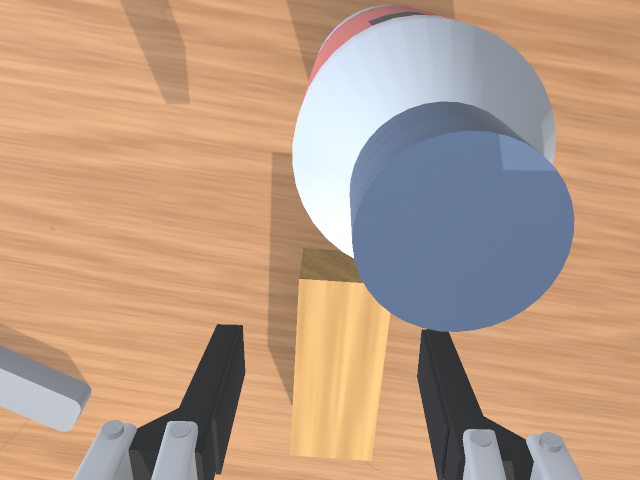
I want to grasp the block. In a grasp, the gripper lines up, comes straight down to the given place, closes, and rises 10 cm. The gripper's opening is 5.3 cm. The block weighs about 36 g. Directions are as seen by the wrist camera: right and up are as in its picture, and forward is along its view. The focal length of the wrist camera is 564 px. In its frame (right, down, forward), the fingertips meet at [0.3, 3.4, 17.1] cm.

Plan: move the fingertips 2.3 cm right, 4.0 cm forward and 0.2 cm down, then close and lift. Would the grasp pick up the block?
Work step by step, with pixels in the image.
Open fingertips: [320, 333] and [462, 336]
Their height above the table: 1.2 cm
Way in: a finger hits the block at [318, 372].
Answer: No

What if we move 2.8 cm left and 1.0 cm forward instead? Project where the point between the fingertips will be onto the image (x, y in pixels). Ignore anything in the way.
[242, 344]

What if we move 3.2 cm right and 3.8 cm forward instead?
[414, 330]

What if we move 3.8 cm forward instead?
[328, 331]

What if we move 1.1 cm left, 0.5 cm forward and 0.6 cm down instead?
[296, 368]

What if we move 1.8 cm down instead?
[331, 410]

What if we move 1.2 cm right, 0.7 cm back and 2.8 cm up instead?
[373, 261]
